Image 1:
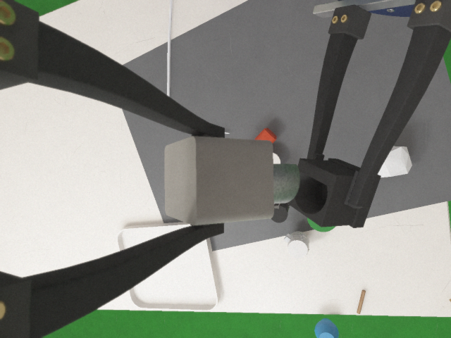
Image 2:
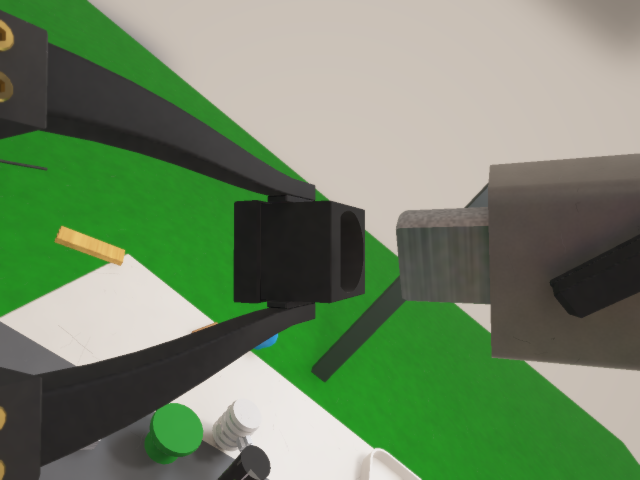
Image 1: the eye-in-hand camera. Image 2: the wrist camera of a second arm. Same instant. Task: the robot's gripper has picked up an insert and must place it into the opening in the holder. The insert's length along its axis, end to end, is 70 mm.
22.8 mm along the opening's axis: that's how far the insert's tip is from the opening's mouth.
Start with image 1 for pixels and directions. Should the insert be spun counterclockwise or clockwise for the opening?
Clockwise
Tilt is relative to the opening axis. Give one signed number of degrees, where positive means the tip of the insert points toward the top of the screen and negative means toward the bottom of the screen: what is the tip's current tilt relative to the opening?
2
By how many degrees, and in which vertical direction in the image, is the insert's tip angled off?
2° up
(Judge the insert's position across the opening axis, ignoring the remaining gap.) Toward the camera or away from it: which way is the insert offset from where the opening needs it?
Toward
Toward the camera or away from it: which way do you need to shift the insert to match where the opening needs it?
Away
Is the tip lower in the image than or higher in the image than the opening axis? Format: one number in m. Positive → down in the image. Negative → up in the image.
-0.008
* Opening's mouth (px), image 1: [309, 190]
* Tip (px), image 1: [284, 178]
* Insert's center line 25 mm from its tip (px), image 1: [250, 179]
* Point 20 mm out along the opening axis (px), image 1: [286, 190]
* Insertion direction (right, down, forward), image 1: [0.88, 0.04, 0.47]
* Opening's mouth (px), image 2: [349, 251]
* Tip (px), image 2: [403, 255]
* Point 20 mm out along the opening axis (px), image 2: [401, 251]
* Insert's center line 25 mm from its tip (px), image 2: [482, 255]
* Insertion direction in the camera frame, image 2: [-0.90, 0.01, 0.43]
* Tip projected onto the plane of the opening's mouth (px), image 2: [342, 255]
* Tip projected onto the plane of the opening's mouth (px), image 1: [311, 179]
